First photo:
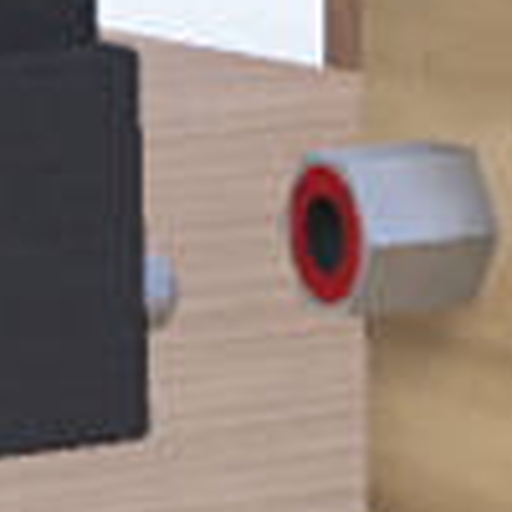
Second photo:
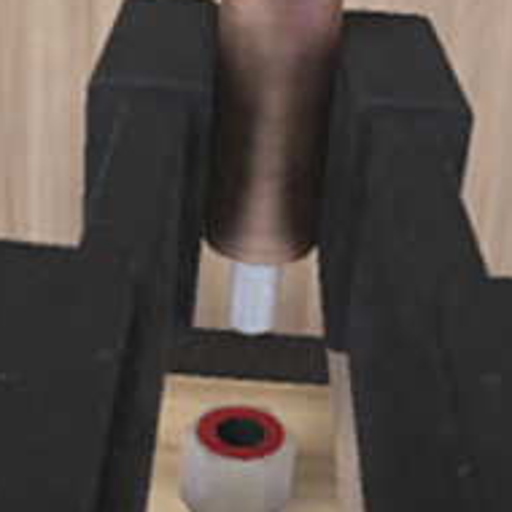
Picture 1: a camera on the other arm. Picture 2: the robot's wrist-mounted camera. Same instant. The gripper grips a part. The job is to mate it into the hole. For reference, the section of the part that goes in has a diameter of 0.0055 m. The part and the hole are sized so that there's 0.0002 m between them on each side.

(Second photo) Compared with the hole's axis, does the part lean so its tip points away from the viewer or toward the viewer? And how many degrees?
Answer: 0 degrees
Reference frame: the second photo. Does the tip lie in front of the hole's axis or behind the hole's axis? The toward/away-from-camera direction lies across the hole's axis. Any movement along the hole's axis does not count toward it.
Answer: behind
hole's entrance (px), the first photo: (324, 234)
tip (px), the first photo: (163, 290)
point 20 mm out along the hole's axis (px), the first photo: (76, 260)
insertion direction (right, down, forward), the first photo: [0.84, -0.16, 0.53]
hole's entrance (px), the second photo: (240, 432)
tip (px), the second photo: (250, 324)
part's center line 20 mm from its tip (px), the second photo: (267, 161)
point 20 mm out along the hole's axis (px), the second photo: (255, 284)
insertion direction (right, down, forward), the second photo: [-0.08, 0.95, 0.29]
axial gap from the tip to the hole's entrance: 13 mm
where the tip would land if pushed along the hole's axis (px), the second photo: (241, 417)
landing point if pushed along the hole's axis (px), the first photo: (324, 272)
